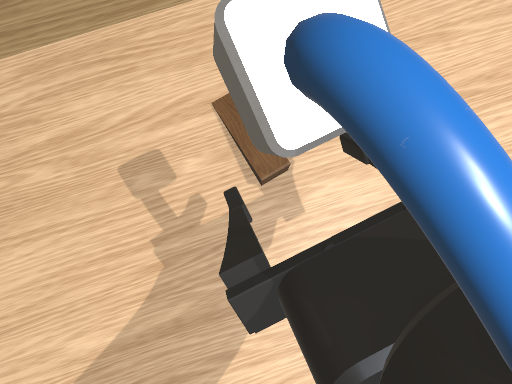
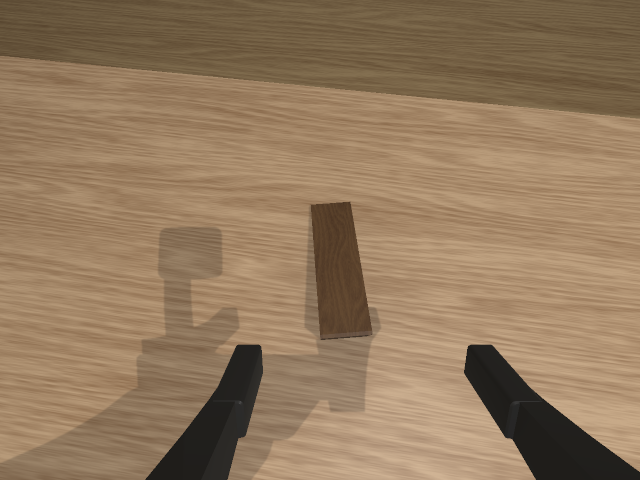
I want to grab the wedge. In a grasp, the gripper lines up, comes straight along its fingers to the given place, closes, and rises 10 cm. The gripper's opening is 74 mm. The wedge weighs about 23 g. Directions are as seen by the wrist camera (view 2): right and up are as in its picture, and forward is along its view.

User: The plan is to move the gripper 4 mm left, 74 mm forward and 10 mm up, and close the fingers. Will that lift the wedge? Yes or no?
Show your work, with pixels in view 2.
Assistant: Open fingertips: [279, 295] and [401, 295]
Their height above the table: 9 mm
Way in: clear.
The fingers overlap it by 23 mm from their tips.
Width at the pads: 28 mm
Once gripped, the pads press on it head-on.
Weight: about 23 g
Center of mass: [338, 281]
The pads can hold that.
Answer: Yes

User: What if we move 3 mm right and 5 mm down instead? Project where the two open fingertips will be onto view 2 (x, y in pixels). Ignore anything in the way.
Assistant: [271, 374] and [474, 374]

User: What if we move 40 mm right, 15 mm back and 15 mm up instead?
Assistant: [378, 328] and [612, 328]
